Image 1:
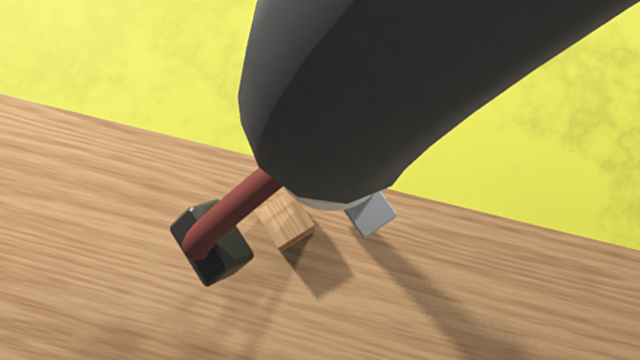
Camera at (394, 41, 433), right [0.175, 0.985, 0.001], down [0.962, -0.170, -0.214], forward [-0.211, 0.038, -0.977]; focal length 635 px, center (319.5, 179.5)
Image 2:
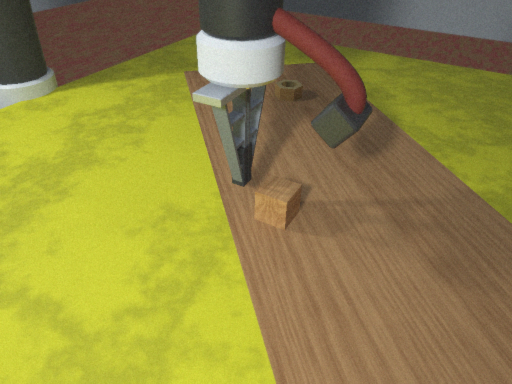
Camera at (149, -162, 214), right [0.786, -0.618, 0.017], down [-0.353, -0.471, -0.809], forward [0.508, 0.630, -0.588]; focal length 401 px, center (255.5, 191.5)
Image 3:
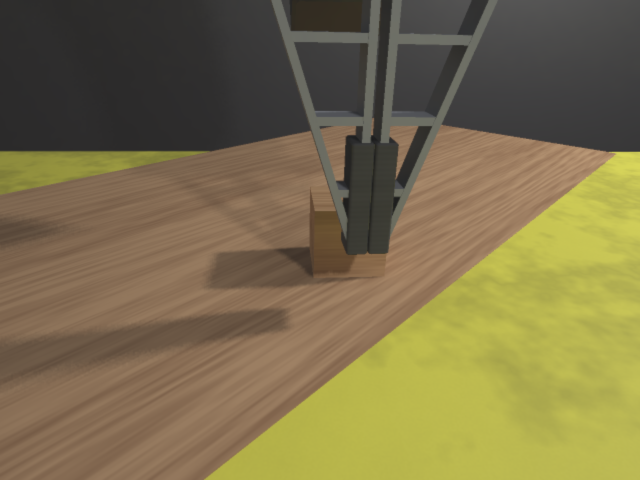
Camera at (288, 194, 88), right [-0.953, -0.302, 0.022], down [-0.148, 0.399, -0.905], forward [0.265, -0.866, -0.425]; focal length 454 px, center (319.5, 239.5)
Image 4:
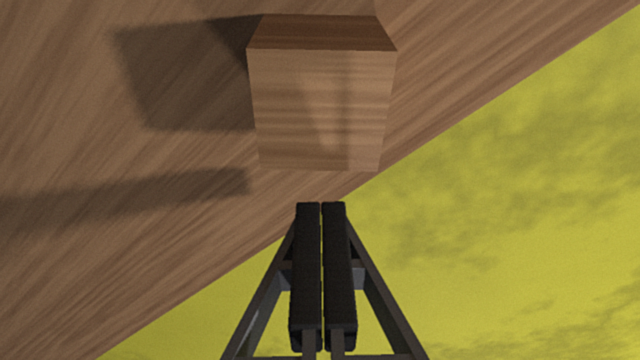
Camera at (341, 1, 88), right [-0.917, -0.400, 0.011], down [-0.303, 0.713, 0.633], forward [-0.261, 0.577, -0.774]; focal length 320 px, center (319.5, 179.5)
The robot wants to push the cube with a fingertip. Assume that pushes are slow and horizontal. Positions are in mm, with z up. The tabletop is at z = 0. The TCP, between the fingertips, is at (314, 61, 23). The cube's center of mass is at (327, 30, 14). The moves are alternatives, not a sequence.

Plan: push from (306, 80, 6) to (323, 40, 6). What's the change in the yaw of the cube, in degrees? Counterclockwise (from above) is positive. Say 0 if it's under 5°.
0

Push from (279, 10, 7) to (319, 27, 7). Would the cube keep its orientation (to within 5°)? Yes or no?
Yes

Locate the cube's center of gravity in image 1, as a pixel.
(285, 221)
